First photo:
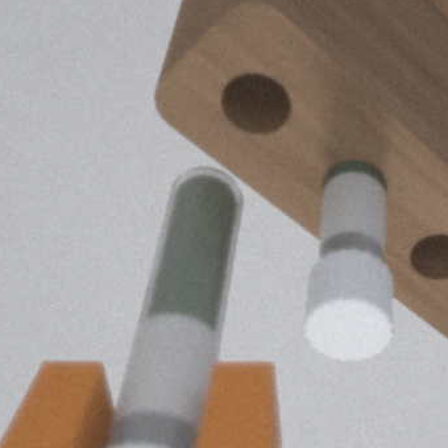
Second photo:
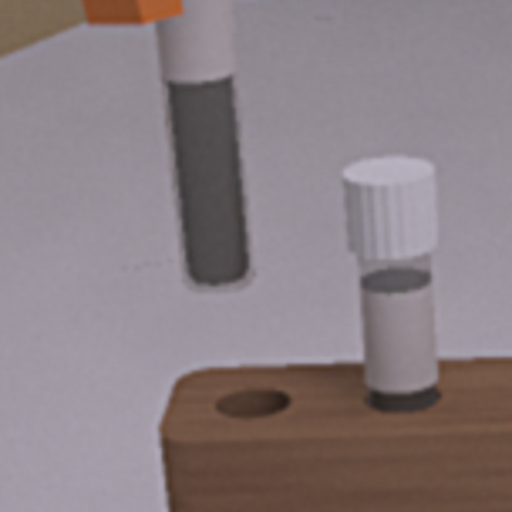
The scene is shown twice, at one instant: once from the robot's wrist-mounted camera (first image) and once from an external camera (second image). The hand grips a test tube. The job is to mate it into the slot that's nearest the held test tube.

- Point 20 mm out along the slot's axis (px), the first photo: [240, 199]
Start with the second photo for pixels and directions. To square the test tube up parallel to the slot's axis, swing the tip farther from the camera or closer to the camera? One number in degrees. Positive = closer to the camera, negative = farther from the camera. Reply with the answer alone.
0
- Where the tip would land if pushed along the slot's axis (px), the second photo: [233, 417]
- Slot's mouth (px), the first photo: [256, 104]
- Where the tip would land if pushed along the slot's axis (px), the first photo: [224, 112]
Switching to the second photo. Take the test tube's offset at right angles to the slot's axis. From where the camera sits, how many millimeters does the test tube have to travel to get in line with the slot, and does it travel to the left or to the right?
2.6 mm, to the right
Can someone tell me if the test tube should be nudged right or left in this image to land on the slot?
It should be nudged right.
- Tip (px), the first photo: [208, 193]
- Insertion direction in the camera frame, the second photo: [0.05, 0.91, 0.41]
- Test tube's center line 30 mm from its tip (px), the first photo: [170, 378]
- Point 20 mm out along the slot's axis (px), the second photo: [239, 248]
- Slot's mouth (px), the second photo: [253, 403]
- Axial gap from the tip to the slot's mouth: 17.4 mm
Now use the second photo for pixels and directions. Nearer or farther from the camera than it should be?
nearer
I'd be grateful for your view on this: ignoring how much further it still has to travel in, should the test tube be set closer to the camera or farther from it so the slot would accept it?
farther
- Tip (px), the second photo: [219, 281]
